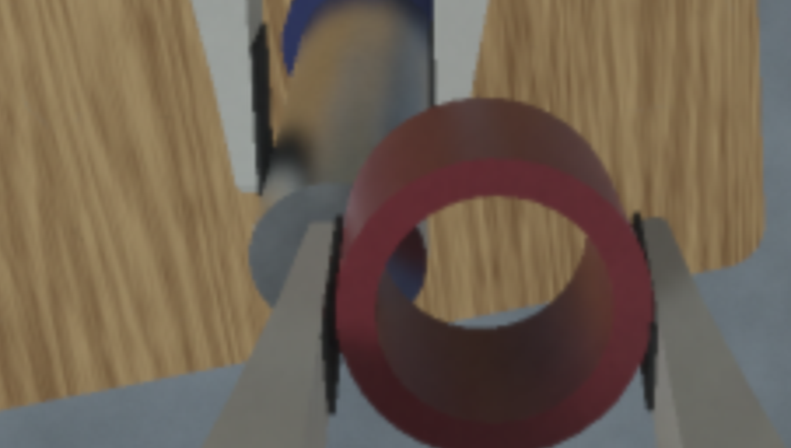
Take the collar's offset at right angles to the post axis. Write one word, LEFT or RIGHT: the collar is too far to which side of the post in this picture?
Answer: RIGHT

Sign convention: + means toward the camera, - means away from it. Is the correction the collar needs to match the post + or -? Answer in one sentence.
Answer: The correction is -.

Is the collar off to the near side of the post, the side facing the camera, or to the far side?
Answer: near

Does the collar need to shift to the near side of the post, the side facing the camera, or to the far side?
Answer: far

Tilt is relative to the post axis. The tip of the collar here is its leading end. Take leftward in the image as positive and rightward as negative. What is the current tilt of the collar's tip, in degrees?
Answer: 2°

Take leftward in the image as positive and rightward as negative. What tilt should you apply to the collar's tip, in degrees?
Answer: -2°

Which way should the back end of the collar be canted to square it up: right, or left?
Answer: It should be canted left.

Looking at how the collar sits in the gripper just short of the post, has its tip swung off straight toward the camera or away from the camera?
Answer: Its tip has swung 12° away from the camera.

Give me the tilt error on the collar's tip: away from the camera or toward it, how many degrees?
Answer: Away from the camera, 12°
